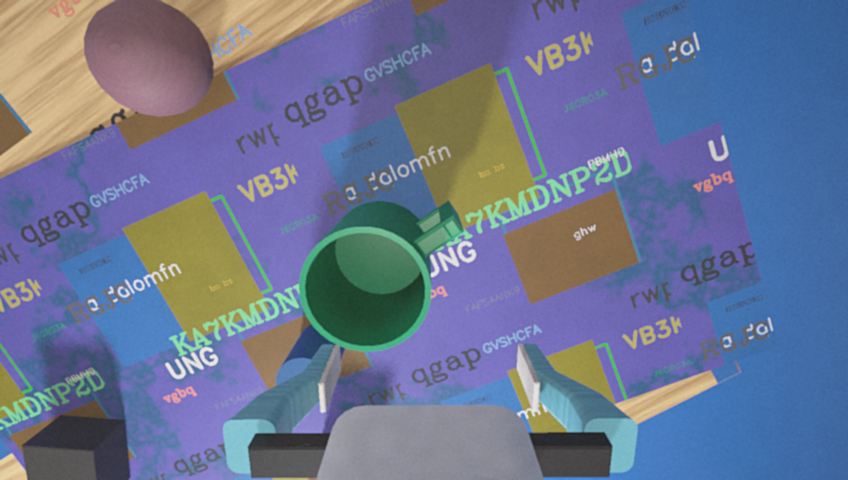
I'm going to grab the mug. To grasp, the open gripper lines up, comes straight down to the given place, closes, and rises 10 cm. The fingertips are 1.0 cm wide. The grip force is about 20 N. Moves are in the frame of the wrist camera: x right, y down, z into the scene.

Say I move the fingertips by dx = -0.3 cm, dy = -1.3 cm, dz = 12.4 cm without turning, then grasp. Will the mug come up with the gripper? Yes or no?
Yes
